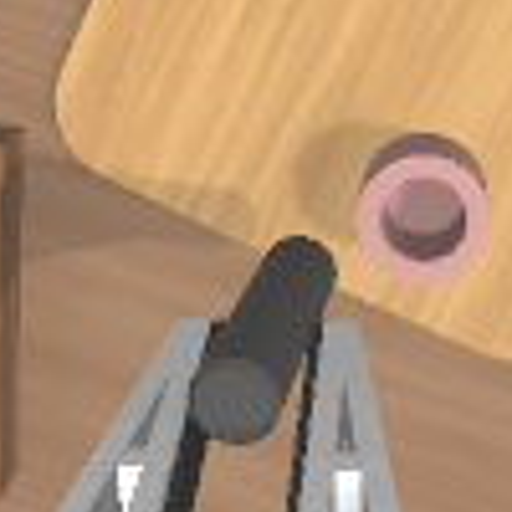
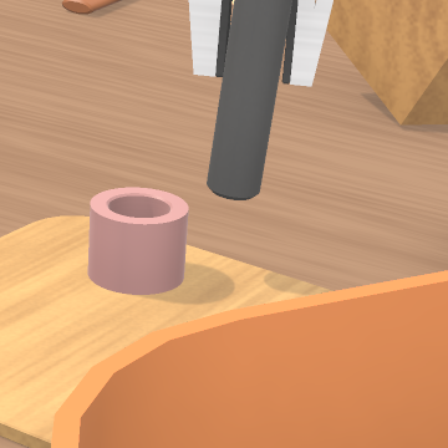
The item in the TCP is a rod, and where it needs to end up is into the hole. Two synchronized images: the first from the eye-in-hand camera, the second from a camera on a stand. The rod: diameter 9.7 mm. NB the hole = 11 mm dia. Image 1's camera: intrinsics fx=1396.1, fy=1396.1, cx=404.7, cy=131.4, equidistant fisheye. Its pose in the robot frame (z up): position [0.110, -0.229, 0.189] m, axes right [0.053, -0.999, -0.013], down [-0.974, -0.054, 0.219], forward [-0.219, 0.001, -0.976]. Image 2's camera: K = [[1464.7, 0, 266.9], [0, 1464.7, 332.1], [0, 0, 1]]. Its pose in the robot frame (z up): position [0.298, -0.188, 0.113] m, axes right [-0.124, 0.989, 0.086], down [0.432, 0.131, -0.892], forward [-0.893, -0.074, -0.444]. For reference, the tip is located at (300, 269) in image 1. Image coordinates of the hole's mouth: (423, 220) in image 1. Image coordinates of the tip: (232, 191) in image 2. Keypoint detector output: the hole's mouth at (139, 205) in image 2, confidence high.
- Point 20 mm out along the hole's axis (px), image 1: (423, 269)
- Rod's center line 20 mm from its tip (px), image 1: (273, 323)
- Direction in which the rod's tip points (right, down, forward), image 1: [0.09, -0.22, 0.97]
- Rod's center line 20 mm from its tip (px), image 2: (249, 85)
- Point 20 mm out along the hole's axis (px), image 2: (145, 96)
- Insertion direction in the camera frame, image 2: [-0.09, 0.89, 0.44]
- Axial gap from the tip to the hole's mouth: 2 mm
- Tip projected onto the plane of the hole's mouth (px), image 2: (231, 202)
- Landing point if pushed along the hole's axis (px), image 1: (302, 264)
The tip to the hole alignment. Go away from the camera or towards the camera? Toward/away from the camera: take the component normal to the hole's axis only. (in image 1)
Towards
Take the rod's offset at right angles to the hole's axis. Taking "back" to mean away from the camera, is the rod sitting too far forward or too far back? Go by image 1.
too far back
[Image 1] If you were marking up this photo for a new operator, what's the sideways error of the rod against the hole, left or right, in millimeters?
Left, 15 mm
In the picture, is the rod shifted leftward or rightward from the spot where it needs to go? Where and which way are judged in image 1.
It's shifted leftward.
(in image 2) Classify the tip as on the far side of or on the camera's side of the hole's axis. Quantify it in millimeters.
4 mm to the far side
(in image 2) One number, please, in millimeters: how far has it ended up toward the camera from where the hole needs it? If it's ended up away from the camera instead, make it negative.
-4 mm
